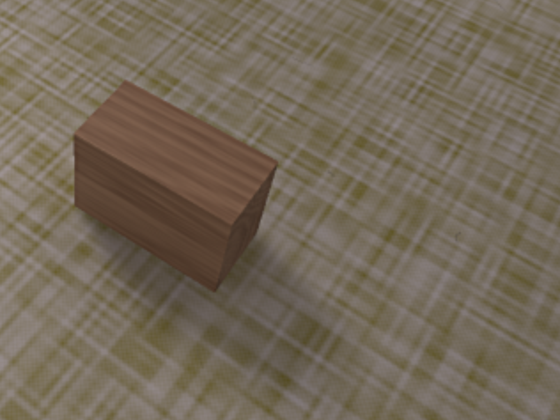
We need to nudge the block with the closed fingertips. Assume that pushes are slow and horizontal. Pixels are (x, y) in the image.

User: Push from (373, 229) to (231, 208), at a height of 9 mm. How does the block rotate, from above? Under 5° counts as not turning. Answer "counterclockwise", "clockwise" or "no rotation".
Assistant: no rotation
